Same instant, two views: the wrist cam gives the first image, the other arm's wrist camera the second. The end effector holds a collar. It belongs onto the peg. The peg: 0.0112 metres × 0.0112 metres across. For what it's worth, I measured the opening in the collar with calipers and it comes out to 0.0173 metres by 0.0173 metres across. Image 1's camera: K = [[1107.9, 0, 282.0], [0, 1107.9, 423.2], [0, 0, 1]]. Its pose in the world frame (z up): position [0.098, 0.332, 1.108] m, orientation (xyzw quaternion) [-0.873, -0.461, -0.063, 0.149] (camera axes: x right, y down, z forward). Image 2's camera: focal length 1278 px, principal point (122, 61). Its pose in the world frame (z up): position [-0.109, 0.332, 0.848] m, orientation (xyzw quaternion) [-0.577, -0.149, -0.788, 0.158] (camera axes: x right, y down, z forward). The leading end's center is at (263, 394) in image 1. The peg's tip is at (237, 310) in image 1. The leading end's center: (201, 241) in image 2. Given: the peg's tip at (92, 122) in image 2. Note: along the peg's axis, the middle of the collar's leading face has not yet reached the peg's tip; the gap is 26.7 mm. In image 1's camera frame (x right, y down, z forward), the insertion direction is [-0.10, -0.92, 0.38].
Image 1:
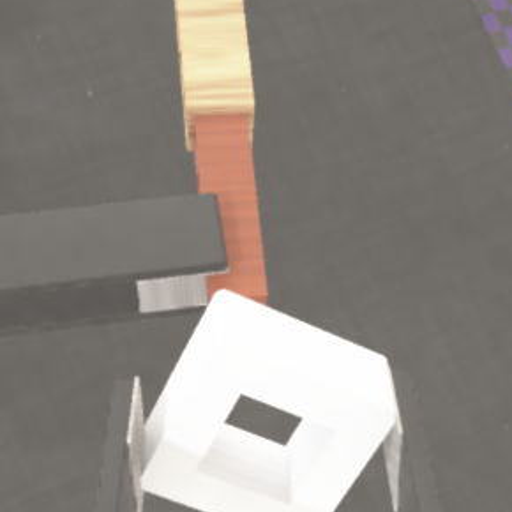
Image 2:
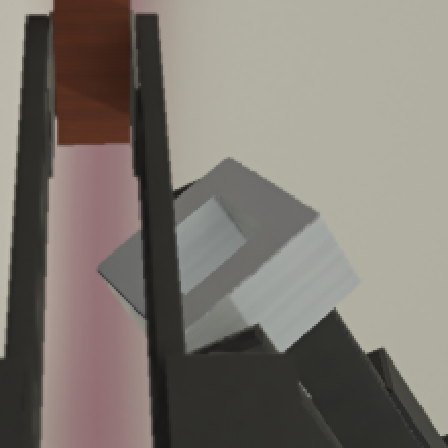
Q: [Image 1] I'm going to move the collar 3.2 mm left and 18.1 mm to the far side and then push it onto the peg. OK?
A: No. Tilt the collar's tail end 3° right and 31° to the far side, pivoting on its leading end. Twist it 25° counterclockwise, as seen from its tail end. Then make that move, and slide it straight on.

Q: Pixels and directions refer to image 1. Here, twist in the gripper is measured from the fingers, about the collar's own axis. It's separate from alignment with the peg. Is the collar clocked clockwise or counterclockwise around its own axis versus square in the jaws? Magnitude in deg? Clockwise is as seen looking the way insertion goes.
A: clockwise, 28°

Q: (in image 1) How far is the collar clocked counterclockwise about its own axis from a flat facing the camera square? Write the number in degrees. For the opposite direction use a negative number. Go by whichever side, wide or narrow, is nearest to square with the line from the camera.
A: -28

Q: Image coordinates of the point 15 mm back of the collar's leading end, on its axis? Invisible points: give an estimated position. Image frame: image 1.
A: (265, 447)

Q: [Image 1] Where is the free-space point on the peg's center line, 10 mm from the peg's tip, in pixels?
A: (242, 355)

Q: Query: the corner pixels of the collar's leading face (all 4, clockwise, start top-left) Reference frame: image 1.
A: (219, 286), (389, 358), (302, 488), (142, 429)

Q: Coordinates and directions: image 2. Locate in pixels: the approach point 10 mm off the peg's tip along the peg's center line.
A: (93, 173)

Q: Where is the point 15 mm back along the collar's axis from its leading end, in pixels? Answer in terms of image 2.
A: (243, 301)

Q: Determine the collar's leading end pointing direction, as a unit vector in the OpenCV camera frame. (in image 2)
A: [-0.51, -0.75, -0.42]

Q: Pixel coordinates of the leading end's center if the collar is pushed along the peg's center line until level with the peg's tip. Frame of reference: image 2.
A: (207, 113)

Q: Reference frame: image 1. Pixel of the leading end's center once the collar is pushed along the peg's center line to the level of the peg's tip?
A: (249, 262)
